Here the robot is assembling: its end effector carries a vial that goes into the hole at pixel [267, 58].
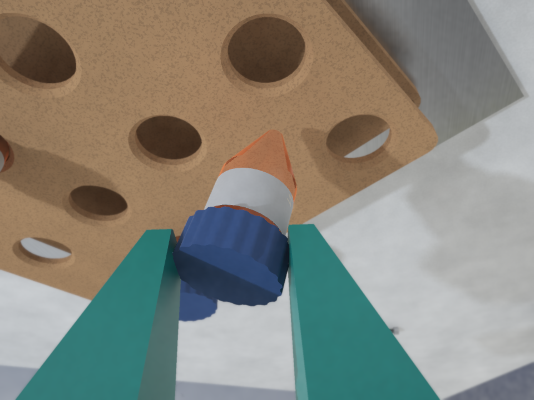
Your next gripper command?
Swing the vial's tail end 16° to the right, pivoting on its tip. Move the vial 1 mm to the left and 21 mm nearer to the camera. Then push it straight in.
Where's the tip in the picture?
[274, 136]
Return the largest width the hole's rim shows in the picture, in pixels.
79
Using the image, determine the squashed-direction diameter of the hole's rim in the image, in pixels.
71
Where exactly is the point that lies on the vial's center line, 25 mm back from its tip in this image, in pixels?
[254, 194]
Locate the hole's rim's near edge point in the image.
[264, 20]
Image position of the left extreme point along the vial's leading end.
[265, 135]
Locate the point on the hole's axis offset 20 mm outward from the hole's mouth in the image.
[269, 99]
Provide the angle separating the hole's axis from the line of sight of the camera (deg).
32
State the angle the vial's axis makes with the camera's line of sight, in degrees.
44
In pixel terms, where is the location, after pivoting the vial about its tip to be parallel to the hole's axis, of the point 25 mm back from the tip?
[278, 195]
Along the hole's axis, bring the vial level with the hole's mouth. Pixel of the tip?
[272, 114]
